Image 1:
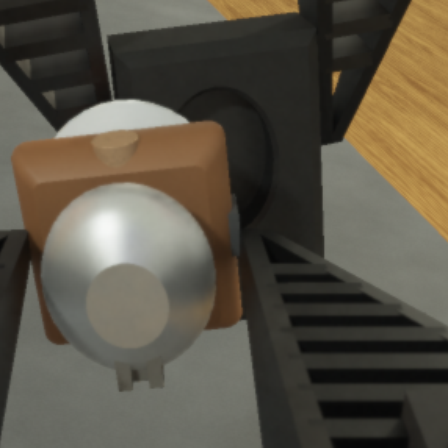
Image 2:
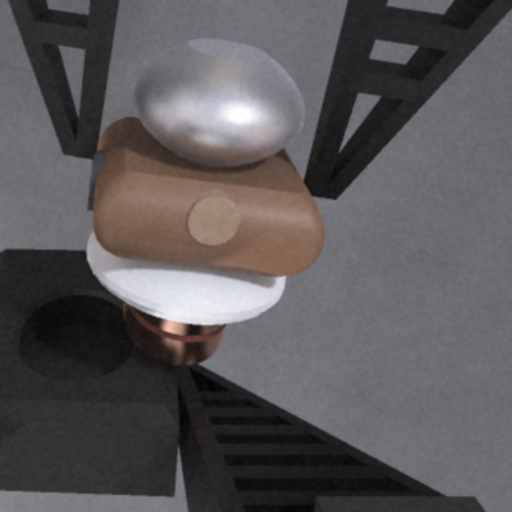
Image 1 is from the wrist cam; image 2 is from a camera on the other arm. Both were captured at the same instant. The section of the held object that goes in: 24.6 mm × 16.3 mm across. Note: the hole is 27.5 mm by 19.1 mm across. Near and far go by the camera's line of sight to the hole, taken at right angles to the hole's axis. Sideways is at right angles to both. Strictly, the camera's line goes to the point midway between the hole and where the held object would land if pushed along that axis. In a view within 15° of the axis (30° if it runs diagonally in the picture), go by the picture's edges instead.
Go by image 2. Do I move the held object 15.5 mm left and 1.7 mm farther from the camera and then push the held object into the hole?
Not yet. Tilt the held object's rear end 7.2 degrees left, pivoting on its tip. Then make that move, and guide it straight in.
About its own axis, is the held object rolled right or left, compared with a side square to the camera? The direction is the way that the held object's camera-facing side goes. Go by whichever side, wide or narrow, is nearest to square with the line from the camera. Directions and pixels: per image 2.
right
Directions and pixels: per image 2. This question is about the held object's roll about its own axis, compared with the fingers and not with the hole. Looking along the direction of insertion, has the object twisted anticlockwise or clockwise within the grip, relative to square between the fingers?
anticlockwise
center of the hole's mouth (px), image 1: (221, 167)
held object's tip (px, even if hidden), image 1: (133, 175)
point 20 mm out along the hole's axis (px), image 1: (245, 211)
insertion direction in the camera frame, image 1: [-0.11, -0.38, 0.92]
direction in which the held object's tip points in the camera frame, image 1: [0.01, -0.42, 0.91]
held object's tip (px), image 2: (171, 326)
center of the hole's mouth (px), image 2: (77, 330)
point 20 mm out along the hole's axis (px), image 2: (75, 219)
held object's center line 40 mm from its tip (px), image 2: (223, 74)
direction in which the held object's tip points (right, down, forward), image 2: [-0.12, 0.84, 0.52]
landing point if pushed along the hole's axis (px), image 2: (171, 337)
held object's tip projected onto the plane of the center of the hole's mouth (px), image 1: (132, 170)
